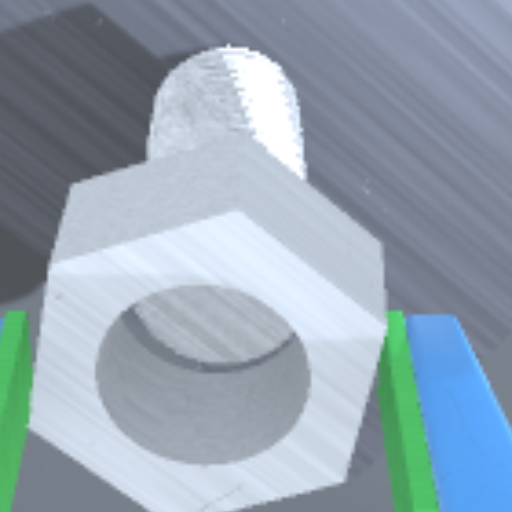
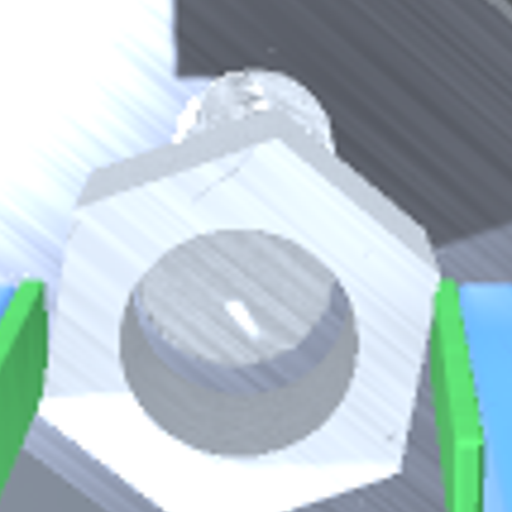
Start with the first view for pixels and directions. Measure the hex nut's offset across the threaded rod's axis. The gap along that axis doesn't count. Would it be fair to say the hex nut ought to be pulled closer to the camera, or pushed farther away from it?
pushed
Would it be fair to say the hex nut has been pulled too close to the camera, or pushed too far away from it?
pulled
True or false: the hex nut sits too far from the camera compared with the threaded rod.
False
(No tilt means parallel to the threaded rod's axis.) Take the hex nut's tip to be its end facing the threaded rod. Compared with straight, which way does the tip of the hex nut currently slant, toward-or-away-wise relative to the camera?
Toward the camera
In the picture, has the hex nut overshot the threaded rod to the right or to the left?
It has overshot to the left.
